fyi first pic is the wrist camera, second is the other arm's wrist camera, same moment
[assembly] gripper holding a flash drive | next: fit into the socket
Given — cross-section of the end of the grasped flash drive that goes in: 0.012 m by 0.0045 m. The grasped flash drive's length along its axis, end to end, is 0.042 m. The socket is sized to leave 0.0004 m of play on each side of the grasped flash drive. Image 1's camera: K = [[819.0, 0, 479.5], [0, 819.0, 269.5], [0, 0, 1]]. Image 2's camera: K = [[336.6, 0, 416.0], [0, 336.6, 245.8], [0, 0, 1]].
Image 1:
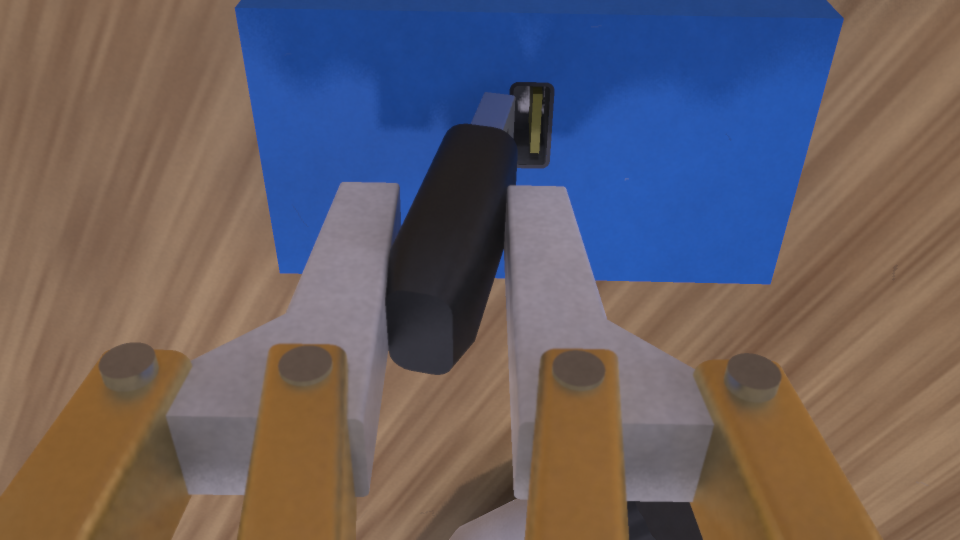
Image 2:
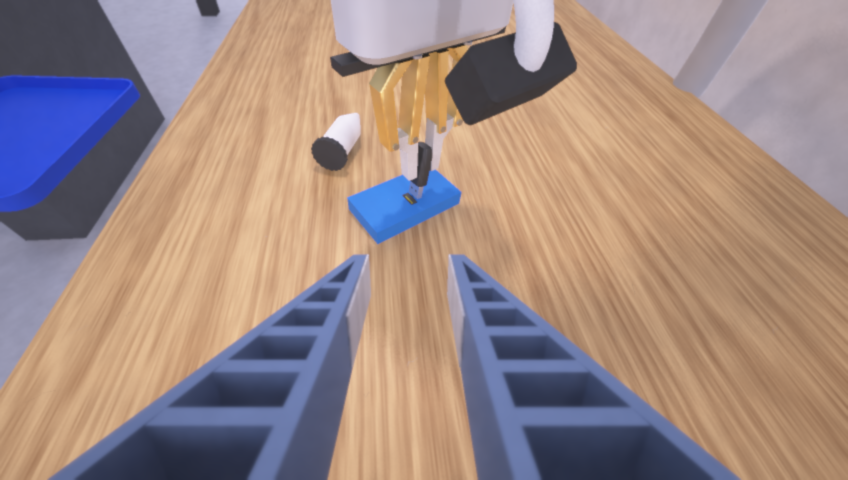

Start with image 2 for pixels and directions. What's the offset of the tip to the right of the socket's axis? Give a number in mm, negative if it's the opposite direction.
4.0
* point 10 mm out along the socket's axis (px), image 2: (410, 189)
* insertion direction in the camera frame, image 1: [0.03, -0.59, 0.80]
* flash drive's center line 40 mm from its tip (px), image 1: (424, 320)
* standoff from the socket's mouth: 2.3 mm
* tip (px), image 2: (414, 194)
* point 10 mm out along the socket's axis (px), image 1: (531, 159)
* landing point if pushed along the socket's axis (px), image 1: (498, 122)
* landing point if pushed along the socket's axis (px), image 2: (414, 196)
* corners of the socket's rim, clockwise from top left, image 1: (513, 85), (550, 86), (545, 165), (511, 164)
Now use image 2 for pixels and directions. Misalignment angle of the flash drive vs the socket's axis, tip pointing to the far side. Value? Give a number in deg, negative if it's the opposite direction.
-11
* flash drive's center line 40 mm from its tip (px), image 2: (423, 148)
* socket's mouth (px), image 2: (409, 198)
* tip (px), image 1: (498, 129)
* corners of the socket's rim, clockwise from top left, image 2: (402, 195), (407, 192), (417, 202), (411, 204)
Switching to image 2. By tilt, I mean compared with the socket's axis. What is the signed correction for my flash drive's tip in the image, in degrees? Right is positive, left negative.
6°
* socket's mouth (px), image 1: (530, 126)
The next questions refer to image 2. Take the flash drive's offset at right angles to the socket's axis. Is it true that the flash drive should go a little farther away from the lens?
No
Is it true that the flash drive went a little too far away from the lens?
Yes
